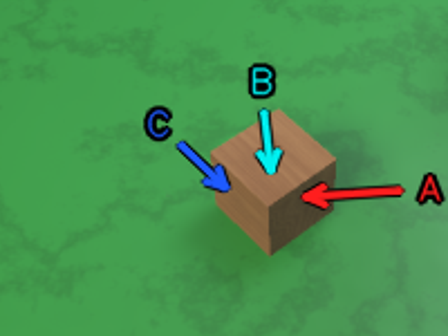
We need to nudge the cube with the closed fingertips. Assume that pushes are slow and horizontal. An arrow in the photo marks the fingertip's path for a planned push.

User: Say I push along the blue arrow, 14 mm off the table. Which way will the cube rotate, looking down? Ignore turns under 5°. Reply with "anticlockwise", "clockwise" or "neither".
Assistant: anticlockwise
